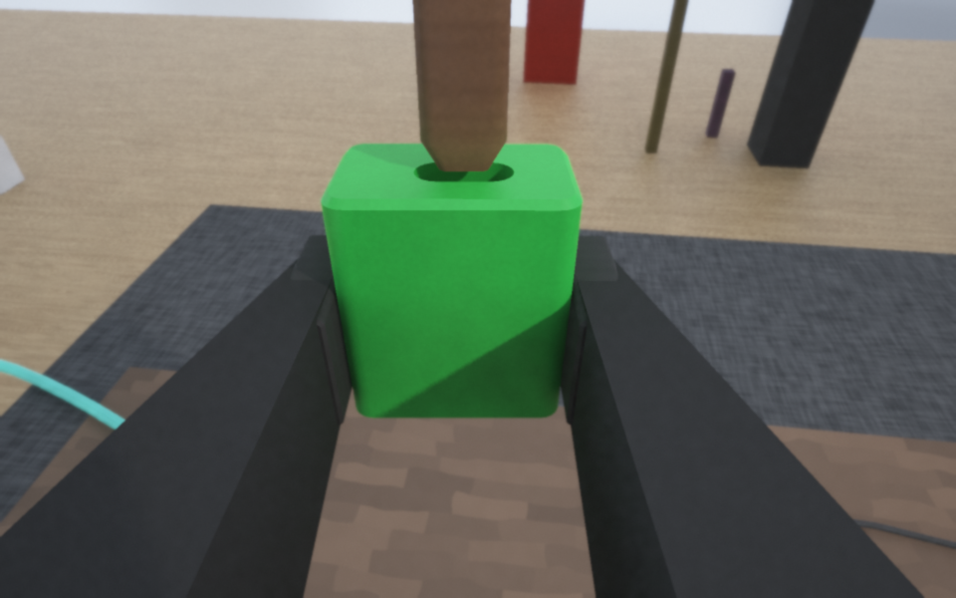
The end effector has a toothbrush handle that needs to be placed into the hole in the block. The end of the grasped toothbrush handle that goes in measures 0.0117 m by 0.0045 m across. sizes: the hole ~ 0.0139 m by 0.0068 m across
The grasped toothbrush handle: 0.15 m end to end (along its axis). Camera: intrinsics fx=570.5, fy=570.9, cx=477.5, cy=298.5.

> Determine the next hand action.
It's lined up and straight, so slide it straight in.

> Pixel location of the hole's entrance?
(464, 171)

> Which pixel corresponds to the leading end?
(463, 167)

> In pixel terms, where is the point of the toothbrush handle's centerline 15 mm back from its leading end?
(462, 52)

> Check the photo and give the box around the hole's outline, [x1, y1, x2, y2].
[414, 162, 513, 181]

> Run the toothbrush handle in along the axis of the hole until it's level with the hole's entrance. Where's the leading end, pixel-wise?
(464, 171)
